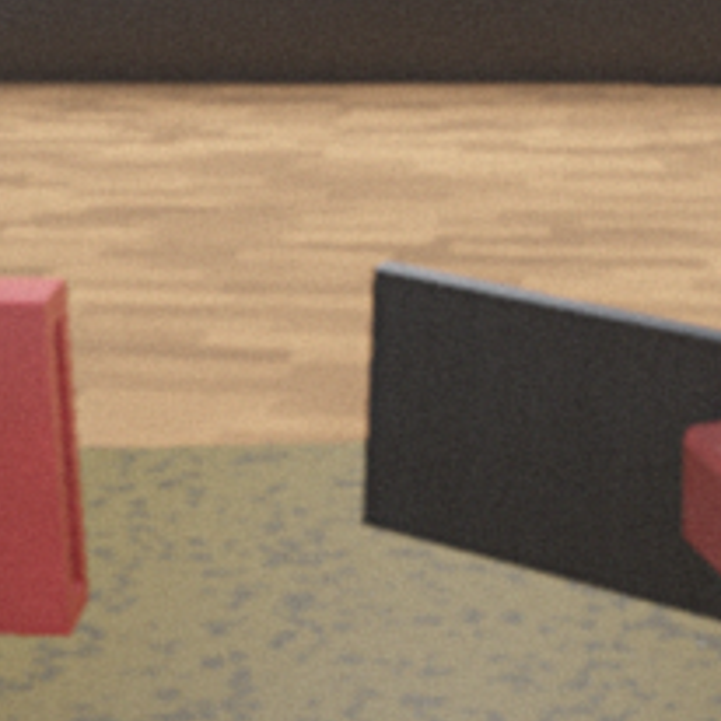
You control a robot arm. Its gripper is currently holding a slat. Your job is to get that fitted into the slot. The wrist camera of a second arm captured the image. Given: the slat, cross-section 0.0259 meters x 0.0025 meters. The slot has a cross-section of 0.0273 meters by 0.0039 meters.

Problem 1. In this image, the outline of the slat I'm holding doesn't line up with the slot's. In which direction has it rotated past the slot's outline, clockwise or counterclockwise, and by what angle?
Counterclockwise, 4°.
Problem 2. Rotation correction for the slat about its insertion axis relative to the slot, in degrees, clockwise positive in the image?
+4
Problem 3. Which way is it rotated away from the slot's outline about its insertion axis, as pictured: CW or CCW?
CCW
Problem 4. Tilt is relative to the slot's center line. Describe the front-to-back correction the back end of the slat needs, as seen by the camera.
Leaning away from the camera
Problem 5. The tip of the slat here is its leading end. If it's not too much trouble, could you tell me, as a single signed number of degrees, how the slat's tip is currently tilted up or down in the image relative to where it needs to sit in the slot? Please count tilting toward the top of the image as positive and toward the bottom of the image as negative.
+13°
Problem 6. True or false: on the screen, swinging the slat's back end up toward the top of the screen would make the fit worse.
False
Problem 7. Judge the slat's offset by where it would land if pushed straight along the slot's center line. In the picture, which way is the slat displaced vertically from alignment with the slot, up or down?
Up
